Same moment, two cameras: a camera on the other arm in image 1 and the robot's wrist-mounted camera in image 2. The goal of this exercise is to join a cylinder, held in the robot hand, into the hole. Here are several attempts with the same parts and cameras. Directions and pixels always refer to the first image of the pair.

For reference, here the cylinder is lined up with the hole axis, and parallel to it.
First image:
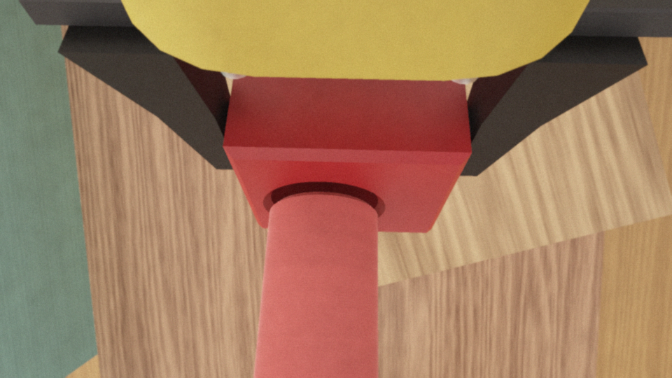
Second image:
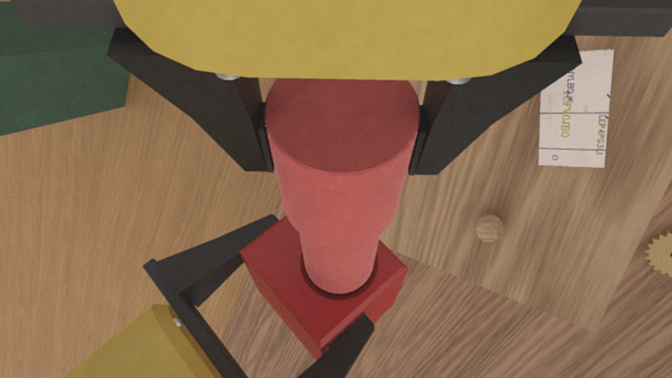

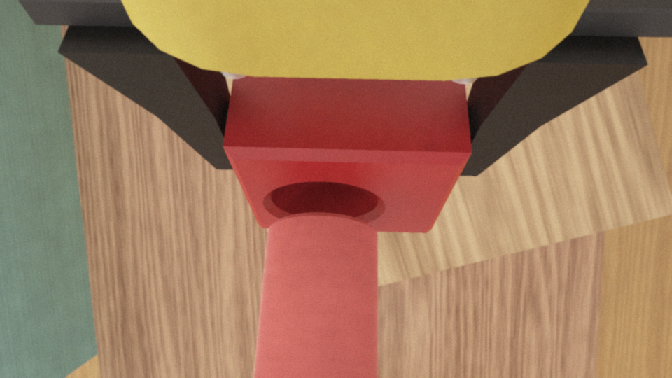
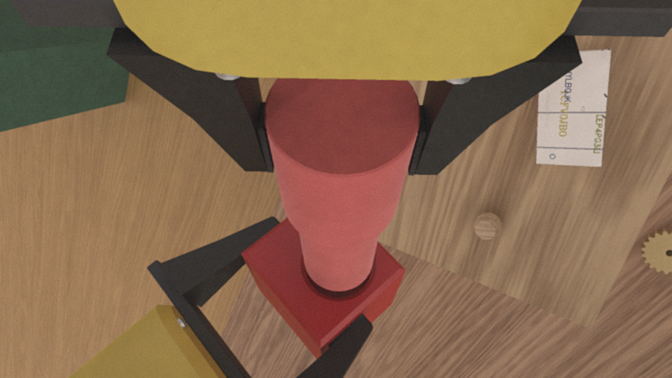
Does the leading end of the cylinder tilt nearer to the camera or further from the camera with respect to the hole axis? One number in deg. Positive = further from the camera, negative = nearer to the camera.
0

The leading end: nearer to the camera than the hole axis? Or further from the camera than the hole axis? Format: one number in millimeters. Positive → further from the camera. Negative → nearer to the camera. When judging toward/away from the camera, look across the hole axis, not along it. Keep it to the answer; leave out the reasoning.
0.0

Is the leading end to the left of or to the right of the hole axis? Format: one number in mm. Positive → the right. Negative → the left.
0.0

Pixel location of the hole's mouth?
[324, 207]

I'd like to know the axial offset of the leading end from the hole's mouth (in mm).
6.8 mm

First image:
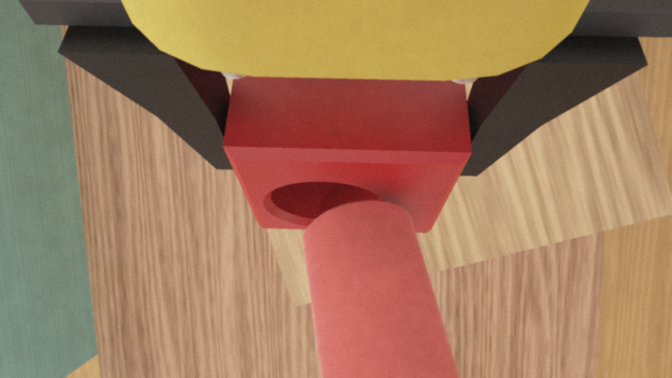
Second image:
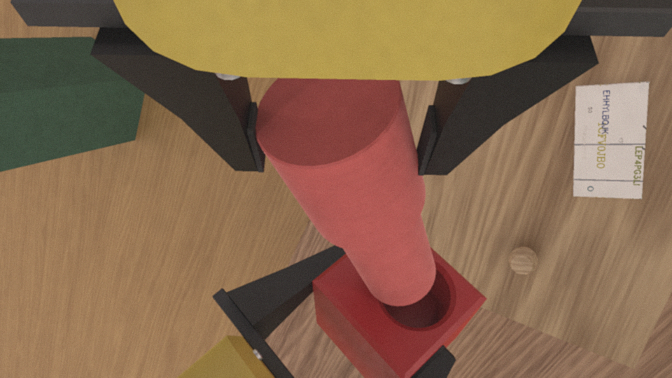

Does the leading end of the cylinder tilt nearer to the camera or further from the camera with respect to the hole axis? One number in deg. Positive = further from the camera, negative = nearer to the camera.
+12

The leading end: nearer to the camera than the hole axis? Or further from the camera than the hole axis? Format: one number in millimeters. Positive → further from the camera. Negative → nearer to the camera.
-1.7

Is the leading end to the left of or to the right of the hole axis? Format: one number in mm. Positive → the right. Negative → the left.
+9.2

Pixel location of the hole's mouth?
[324, 207]

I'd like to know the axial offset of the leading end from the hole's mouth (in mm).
6.8 mm

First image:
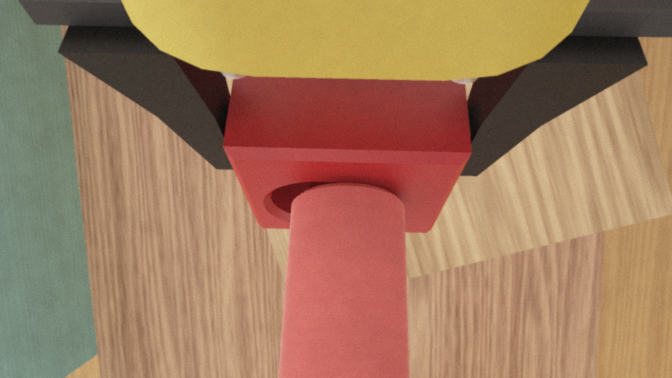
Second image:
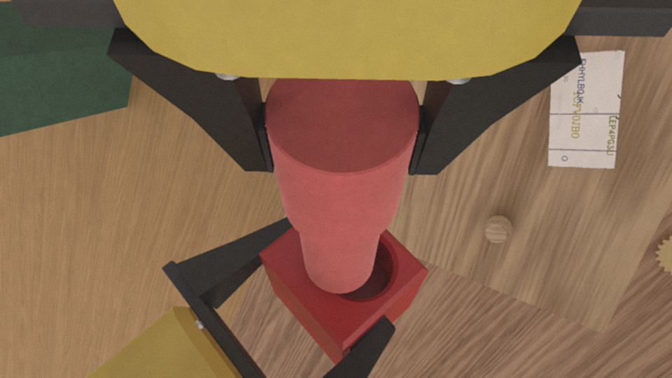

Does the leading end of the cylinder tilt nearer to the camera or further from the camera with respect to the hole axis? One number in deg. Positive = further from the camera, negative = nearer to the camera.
0

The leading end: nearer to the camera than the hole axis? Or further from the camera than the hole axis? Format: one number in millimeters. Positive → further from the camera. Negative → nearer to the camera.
-6.2

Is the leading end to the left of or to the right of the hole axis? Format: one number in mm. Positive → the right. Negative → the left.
+6.5

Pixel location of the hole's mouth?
[324, 207]

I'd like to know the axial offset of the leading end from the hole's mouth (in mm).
1.4 mm
